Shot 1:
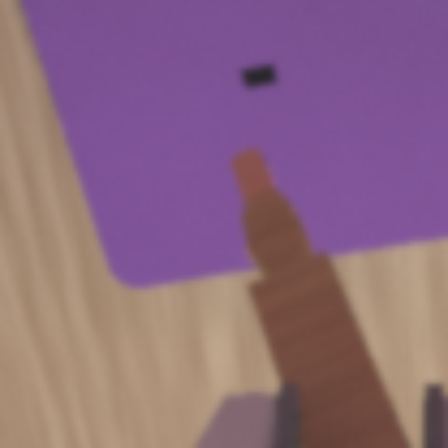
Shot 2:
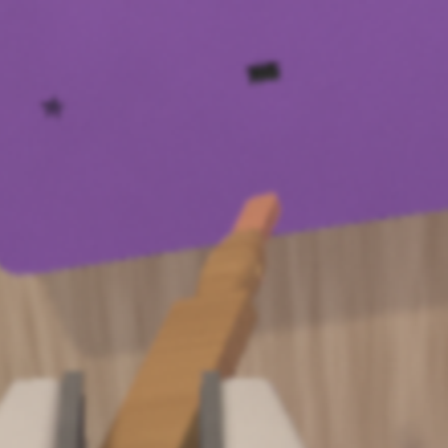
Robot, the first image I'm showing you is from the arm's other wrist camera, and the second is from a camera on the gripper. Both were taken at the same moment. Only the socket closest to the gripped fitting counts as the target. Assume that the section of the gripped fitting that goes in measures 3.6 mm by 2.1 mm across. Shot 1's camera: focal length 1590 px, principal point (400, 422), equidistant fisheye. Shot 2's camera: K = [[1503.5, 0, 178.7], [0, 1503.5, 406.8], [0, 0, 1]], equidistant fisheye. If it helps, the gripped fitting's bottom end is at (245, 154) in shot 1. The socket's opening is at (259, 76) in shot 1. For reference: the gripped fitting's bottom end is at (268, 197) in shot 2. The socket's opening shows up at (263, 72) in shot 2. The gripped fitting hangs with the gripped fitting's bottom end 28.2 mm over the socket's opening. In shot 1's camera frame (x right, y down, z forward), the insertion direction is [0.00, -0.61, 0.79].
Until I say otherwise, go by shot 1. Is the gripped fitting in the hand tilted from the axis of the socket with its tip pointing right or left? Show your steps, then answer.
Tip at (245, 154)
50 mm back along its center line: (349, 429)
If it were straight, that would be at (197, 429)
The difference has a component of 150.4 px right
At about 11.62 px/mm, that's 150.4 / 11.62 = 12.9 mm
Its rear end leans asin(12.9 / 50) = 15° that way, so its tip points left
=> left
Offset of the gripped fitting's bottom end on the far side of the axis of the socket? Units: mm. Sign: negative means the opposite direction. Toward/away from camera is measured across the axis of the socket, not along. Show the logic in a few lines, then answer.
Shot 1: tip at (245, 154), socket at (259, 76)
Shot 2: tip at (268, 197), socket at (263, 72)
Let g be the gap along the axis, d the offset away from shot 1's camera, and s the offset to the right in shot 1
s ≈ 0.0 mm
In shot 1 it looks 8.8 mm out along the axis: 0.43 g + 0.9 d = 8.8
In shot 2 it looks 15.0 mm out along the axis: 0.42 g - 0.86 d - 0.3 s = 15.0
Solving: g = 28.2 mm, d = -3.7 mm
=> -3.7
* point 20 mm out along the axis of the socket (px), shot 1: (246, 148)
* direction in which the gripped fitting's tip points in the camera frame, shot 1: [-0.26, -0.61, 0.75]
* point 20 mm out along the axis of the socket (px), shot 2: (271, 140)
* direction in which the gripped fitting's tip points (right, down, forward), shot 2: [0.26, -0.56, 0.78]
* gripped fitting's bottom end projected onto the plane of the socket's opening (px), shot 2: (257, 96)
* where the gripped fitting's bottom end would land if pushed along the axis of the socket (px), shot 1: (263, 51)
